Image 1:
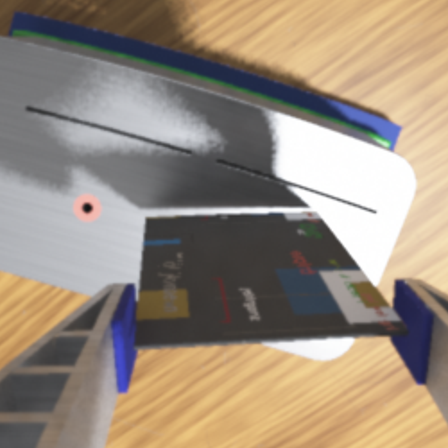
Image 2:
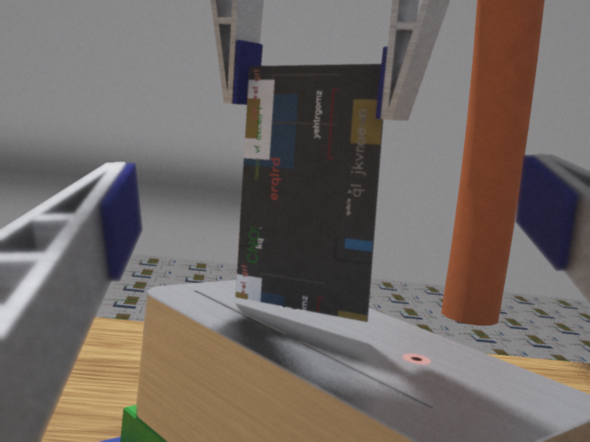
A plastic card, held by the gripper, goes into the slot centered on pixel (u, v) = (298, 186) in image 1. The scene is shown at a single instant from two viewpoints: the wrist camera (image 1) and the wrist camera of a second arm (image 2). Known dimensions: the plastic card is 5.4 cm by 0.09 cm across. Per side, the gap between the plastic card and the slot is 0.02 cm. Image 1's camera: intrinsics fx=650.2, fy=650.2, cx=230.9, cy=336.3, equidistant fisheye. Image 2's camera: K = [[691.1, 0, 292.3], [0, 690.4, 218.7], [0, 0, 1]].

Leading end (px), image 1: [232, 214]
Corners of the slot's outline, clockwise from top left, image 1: [219, 159], [374, 210], [373, 213], [218, 163]
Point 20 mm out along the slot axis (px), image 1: [306, 200]
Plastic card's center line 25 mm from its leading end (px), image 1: [241, 239]
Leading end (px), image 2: [297, 309]
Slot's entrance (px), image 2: [235, 310]
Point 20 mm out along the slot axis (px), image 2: [242, 256]
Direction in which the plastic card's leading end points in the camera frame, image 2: [-0.07, 0.99, 0.08]
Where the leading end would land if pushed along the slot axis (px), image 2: [296, 321]
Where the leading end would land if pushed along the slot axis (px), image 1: [232, 210]

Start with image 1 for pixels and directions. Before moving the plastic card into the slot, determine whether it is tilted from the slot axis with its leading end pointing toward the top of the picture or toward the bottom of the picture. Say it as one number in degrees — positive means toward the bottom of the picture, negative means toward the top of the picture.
-2

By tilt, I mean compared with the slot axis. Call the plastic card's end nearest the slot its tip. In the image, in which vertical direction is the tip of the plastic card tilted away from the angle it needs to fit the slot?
Up

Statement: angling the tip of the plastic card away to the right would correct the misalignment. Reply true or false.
true

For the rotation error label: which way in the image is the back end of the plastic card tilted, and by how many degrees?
Right, 5°

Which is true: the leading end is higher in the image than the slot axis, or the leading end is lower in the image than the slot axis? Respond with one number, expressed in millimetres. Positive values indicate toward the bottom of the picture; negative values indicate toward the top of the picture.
8

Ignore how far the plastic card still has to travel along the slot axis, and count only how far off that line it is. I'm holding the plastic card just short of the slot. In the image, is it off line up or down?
down

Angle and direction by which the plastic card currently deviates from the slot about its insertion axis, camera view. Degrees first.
18° counterclockwise

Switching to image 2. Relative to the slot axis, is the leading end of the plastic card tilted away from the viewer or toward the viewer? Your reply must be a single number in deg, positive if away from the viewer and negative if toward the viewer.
-4

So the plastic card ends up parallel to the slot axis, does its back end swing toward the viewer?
Yes
